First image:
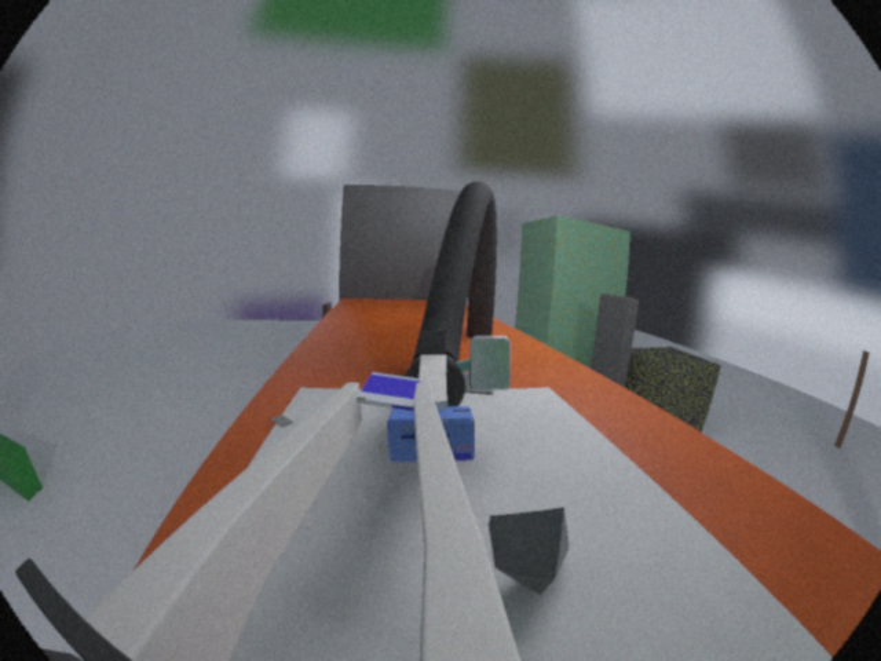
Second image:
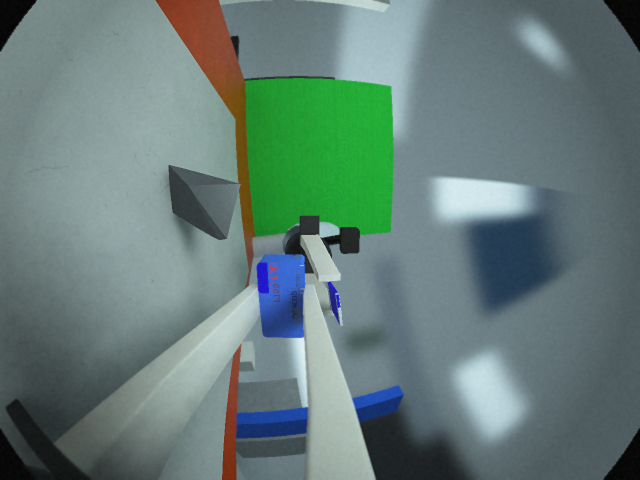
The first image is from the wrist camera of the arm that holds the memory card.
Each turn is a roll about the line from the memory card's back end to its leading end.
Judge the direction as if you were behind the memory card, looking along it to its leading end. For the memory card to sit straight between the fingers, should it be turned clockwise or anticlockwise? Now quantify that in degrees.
9° anticlockwise

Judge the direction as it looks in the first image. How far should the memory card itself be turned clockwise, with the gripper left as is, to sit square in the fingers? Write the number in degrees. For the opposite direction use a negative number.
-9

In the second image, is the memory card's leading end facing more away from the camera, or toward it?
Toward

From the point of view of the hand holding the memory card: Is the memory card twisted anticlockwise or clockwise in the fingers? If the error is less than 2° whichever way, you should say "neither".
Clockwise
